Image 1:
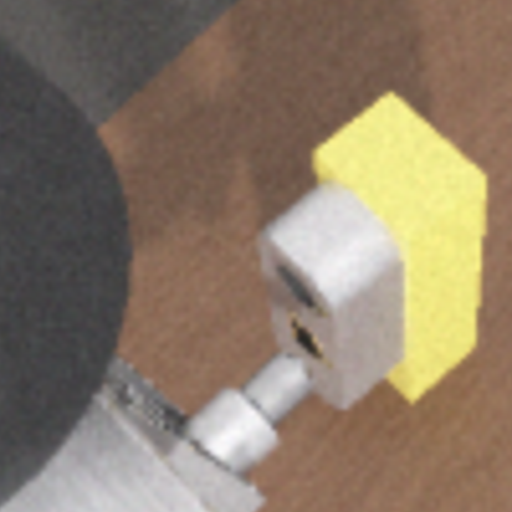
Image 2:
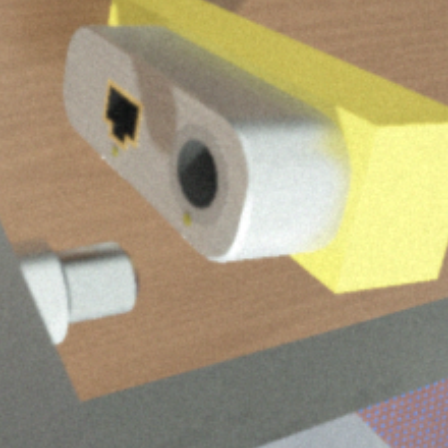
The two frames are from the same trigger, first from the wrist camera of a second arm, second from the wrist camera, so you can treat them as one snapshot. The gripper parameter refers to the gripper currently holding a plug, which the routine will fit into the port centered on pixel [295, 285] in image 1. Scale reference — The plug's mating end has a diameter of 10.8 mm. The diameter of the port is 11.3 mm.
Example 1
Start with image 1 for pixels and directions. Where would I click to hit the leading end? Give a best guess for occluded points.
(301, 367)

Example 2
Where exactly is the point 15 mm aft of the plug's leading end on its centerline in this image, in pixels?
(246, 419)

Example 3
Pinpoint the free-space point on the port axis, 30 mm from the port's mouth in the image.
(182, 378)

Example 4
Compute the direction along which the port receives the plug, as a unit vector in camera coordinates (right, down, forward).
[0.71, -0.61, 0.35]

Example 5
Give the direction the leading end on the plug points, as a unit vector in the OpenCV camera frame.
[0.66, -0.65, 0.37]

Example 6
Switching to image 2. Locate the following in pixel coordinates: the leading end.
(127, 274)

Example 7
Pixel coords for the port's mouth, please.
(196, 173)

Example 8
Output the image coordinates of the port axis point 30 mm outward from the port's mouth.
(27, 185)

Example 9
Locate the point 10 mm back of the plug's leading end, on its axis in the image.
(70, 284)

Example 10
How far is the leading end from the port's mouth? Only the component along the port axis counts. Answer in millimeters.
12 mm

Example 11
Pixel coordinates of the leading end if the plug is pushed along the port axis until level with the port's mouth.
(191, 267)

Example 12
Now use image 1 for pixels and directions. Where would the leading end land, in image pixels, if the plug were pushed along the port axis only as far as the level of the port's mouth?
(345, 329)

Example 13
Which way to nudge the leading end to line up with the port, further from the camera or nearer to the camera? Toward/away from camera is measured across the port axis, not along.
Further

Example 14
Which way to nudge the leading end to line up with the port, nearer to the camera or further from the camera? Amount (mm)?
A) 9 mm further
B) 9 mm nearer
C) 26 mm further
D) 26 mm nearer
A

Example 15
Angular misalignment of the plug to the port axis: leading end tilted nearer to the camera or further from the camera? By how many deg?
1.4 degrees further

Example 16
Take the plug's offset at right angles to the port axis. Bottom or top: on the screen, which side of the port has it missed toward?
bottom
